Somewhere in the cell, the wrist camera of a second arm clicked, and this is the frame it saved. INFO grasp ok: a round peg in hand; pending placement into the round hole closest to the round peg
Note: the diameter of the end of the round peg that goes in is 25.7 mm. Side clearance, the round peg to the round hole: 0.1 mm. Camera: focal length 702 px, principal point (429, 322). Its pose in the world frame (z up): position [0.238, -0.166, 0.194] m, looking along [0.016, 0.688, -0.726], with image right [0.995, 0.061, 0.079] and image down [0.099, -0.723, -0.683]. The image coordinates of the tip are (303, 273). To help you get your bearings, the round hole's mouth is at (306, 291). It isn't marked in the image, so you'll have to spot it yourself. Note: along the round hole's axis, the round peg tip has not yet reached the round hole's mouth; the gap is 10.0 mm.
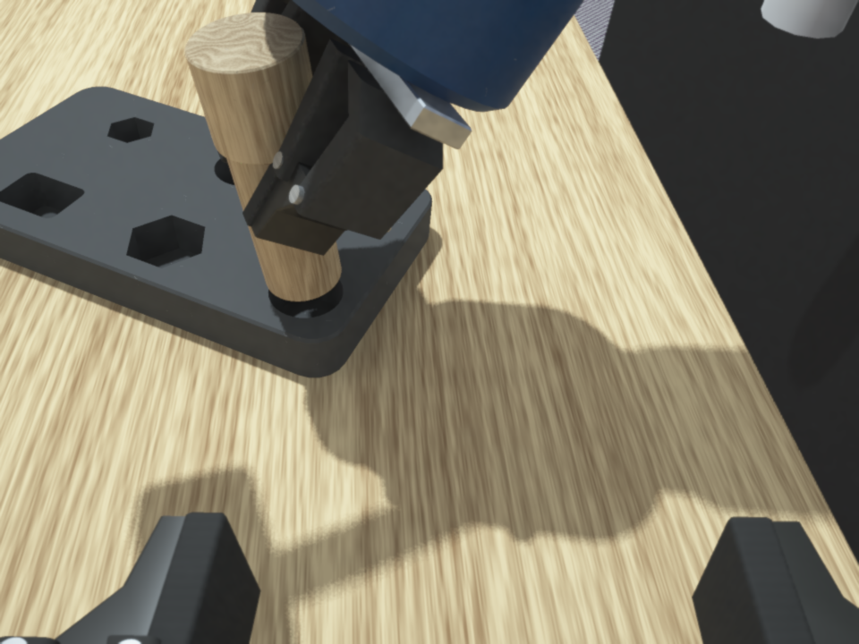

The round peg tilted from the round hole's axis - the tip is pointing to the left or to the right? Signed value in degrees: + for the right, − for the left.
7

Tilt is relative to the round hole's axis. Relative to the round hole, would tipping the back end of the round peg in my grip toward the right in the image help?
Yes

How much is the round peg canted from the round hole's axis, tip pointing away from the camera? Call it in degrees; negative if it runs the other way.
2

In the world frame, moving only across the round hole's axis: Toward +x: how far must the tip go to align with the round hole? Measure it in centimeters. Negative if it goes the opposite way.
0.01

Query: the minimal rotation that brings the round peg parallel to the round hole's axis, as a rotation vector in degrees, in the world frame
[-3, 7, 0]

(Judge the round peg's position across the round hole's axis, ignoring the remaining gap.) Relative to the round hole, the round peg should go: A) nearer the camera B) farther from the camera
B

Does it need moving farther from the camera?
Yes.

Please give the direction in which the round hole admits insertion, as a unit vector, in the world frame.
[0.00, 0.00, -1.00]

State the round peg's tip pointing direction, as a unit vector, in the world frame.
[0.12, 0.06, -0.99]

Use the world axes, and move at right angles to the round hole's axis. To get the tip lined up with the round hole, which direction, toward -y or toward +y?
+y

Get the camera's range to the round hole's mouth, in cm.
25.0 cm

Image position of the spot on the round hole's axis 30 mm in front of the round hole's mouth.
(301, 223)

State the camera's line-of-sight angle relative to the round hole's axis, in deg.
46 deg

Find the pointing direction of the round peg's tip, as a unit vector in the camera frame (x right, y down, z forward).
[0.04, 0.65, 0.76]

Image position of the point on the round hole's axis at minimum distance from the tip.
(304, 270)

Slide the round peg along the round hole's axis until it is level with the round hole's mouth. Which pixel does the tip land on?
(304, 294)

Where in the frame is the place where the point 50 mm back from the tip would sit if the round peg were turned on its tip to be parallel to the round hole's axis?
(294, 145)
